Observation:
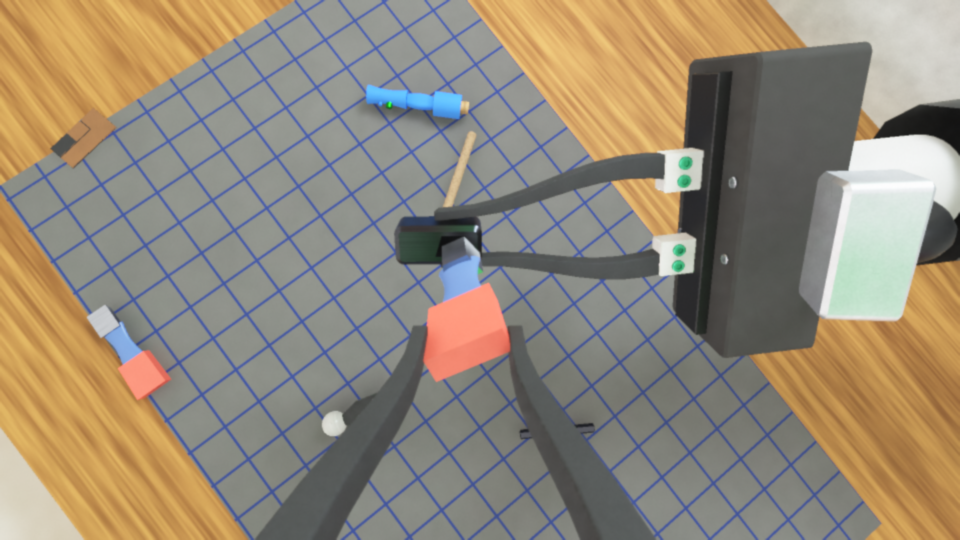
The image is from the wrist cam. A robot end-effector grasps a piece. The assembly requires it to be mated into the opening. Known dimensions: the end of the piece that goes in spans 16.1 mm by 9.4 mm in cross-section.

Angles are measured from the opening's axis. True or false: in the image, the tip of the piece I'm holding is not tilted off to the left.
False
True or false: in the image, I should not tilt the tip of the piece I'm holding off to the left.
True
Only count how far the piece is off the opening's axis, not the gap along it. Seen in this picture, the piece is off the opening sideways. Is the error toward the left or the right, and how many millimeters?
Toward the right, 1.7 mm
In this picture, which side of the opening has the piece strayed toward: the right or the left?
It has strayed toward the right.
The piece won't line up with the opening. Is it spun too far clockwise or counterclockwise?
It's spun 24° too far counterclockwise.
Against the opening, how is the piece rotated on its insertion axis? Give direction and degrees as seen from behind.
Anticlockwise 24°
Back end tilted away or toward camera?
away
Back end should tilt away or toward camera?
toward
